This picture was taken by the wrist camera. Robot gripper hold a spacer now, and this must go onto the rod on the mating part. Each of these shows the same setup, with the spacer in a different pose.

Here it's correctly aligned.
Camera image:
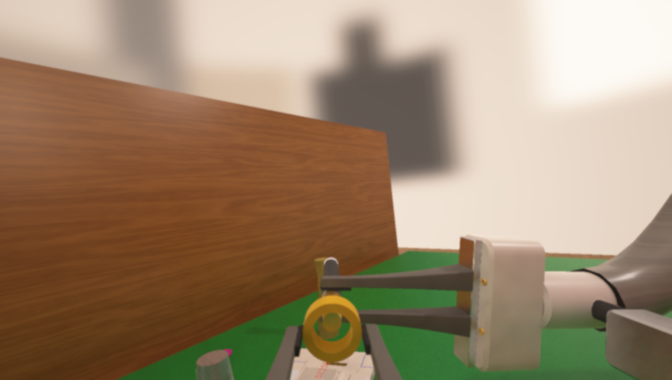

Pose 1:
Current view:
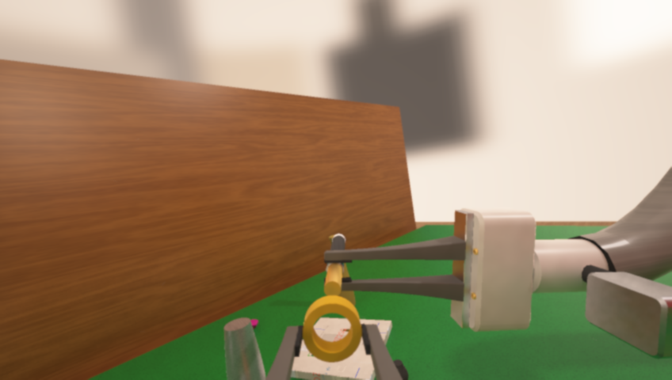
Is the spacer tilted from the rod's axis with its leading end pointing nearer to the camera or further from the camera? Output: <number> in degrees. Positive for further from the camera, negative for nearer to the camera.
5

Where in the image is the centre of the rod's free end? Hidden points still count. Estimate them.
(332, 289)

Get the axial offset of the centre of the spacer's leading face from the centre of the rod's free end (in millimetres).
25.2

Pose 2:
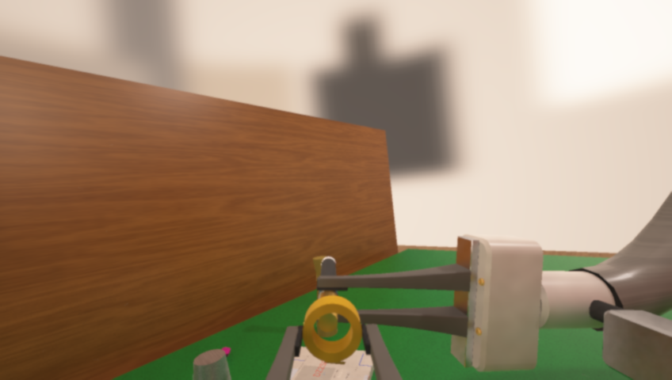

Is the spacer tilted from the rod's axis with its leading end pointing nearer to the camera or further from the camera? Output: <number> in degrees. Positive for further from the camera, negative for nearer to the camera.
0

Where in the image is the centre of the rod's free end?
(327, 322)

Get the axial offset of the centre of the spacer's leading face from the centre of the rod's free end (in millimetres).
0.2

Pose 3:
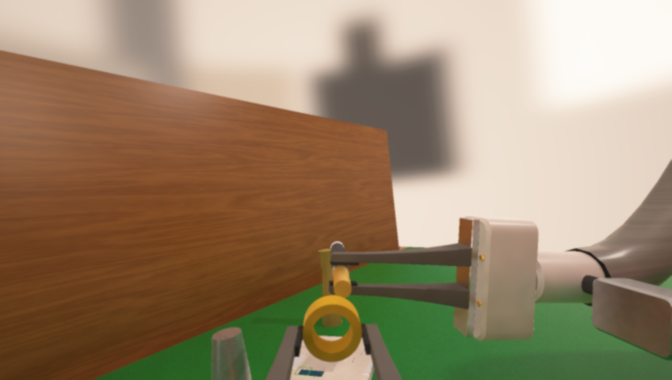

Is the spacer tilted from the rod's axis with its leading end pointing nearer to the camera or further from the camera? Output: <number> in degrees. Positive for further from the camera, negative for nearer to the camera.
-2

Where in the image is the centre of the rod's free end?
(342, 289)

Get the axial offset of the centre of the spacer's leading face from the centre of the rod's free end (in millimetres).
17.1

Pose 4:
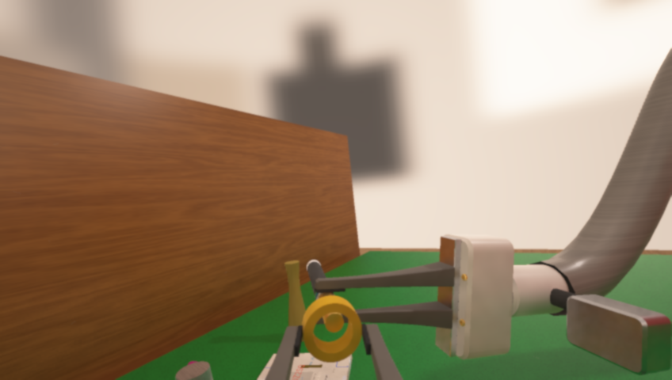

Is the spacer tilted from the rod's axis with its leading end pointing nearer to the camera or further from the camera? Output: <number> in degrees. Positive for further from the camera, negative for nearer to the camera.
0

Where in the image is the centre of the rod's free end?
(334, 322)

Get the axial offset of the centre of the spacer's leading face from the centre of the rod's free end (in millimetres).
4.3

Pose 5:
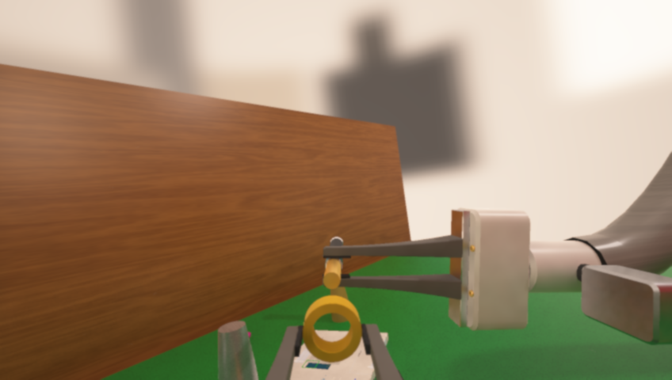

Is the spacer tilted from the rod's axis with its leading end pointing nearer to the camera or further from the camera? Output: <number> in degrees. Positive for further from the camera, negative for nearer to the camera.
1

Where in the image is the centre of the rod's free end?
(331, 280)

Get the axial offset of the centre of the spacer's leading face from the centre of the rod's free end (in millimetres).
25.2
